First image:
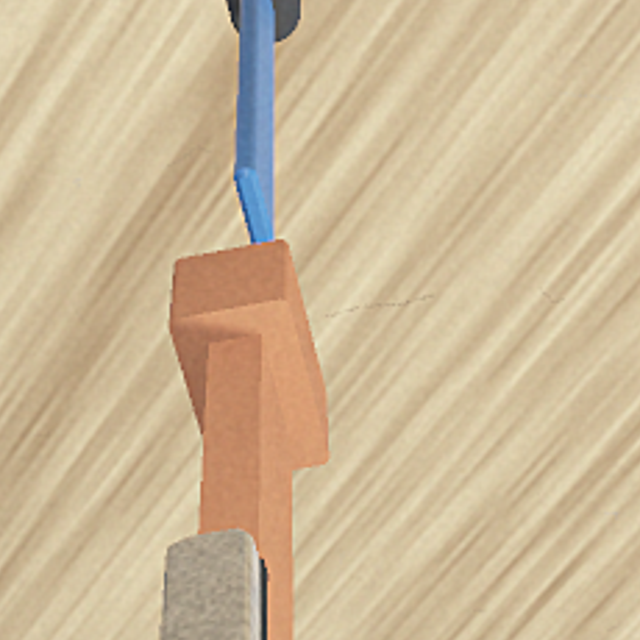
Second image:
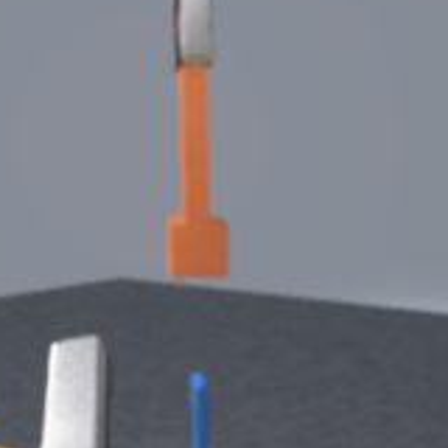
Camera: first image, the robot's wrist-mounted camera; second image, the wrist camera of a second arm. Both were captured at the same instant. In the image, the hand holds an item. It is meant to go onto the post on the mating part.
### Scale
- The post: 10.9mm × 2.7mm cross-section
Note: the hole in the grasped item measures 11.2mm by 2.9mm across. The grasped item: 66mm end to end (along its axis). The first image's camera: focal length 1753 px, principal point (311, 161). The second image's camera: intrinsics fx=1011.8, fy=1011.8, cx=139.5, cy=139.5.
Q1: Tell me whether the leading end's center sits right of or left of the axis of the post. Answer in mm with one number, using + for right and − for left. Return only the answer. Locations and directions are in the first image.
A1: 0
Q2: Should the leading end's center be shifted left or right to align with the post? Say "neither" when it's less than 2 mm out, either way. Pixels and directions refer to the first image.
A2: neither
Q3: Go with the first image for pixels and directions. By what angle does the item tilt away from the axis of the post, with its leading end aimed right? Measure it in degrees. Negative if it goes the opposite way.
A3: 0
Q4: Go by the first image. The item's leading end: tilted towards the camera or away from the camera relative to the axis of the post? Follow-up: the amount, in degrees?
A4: 0°
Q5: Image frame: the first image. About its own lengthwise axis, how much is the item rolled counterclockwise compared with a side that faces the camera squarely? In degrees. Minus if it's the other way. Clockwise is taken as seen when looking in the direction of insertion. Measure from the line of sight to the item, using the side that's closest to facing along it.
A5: 14
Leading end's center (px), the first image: (252, 328)
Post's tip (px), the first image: (254, 212)
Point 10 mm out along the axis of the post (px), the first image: (253, 261)
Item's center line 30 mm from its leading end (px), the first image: (248, 530)
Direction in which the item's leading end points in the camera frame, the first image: [-0.02, -0.49, 0.87]
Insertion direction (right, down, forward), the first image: [-0.02, -0.49, 0.87]
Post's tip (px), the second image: (199, 378)
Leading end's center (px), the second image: (197, 271)
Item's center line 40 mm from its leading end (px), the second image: (193, 82)
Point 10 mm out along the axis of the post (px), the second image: (198, 330)
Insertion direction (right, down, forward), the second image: [0.02, 1.00, 0.00]
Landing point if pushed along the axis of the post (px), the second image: (199, 378)
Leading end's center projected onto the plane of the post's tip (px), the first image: (254, 212)
